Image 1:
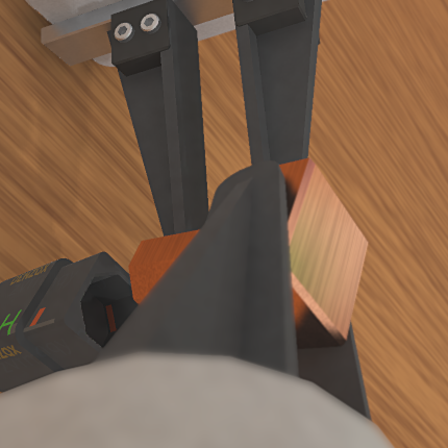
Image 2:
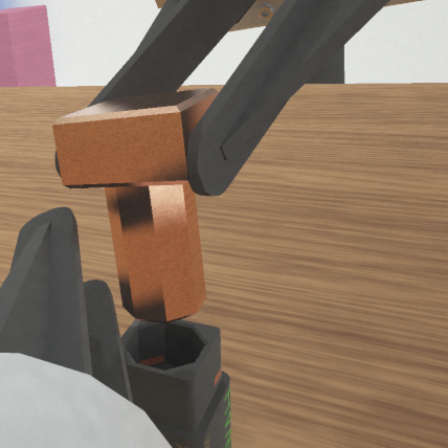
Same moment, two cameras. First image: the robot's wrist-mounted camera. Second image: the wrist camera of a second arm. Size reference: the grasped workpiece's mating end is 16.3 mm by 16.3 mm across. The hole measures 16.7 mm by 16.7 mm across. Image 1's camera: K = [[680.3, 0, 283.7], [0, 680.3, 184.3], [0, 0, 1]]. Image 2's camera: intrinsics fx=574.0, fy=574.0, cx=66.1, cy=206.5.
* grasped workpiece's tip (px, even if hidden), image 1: (155, 277)
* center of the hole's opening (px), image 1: (115, 311)
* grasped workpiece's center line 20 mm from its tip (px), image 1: (229, 266)
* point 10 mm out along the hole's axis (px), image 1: (146, 302)
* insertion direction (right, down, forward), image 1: [-0.80, 0.31, 0.52]
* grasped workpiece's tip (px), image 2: (164, 305)
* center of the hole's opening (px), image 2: (164, 342)
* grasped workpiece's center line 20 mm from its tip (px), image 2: (152, 216)
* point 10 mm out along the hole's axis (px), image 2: (161, 305)
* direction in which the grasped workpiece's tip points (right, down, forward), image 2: [0.16, 0.95, 0.26]
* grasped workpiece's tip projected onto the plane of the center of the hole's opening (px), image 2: (167, 355)
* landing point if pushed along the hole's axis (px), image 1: (114, 290)
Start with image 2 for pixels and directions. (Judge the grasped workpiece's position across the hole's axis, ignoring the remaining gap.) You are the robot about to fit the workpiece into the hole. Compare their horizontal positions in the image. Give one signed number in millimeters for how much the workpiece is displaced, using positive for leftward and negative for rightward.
-0.6 mm
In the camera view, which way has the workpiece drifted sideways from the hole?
To the right
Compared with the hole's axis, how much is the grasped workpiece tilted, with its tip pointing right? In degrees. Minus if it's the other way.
4
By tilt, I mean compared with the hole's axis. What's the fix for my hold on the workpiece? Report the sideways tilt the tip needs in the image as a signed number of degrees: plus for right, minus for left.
-4°
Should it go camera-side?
No.
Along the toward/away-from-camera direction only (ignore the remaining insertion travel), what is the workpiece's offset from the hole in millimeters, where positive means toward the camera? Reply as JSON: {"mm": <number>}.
{"mm": 4.7}
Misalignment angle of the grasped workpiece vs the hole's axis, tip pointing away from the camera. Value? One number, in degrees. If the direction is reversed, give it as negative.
-7
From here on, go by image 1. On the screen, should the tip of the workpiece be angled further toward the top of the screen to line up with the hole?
No
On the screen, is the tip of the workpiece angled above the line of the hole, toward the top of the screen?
Yes
